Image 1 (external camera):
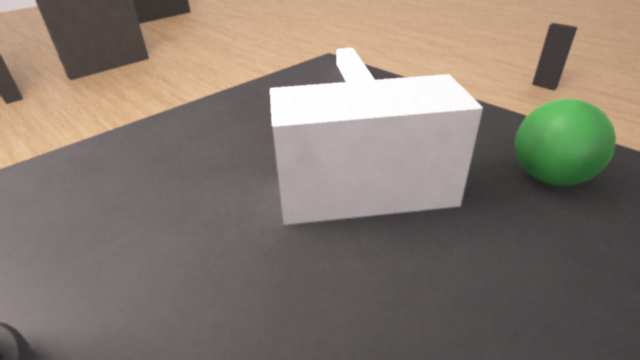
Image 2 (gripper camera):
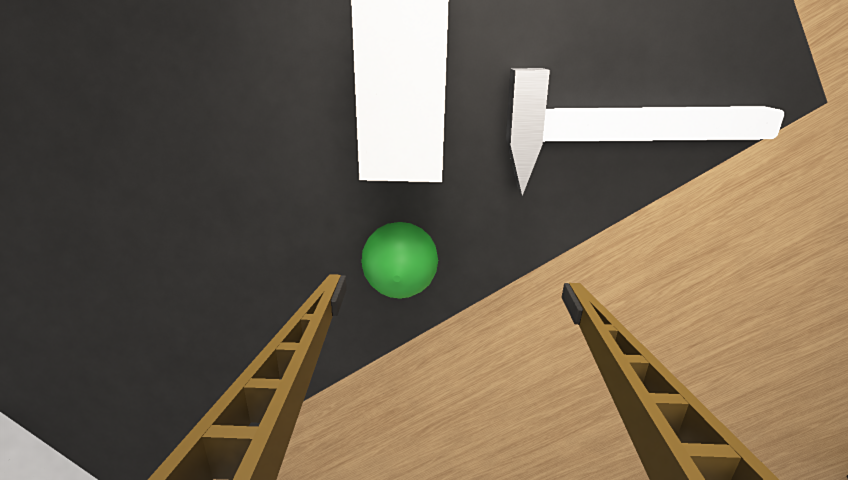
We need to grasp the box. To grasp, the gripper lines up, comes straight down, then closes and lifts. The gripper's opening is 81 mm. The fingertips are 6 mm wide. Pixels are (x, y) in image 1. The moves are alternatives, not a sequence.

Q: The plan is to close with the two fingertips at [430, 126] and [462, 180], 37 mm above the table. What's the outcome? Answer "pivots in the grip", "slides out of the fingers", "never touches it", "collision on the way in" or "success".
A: success

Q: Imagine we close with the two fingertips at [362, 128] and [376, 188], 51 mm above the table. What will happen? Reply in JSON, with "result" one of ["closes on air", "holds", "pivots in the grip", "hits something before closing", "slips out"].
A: {"result": "hits something before closing"}

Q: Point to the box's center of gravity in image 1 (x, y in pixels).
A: [367, 148]

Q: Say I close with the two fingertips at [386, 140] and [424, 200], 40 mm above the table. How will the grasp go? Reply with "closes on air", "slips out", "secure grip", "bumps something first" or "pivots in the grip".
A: bumps something first

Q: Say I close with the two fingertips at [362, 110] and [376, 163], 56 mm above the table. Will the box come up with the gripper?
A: Yes

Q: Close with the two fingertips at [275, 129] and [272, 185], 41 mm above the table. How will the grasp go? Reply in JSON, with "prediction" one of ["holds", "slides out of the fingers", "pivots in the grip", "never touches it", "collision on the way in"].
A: {"prediction": "slides out of the fingers"}
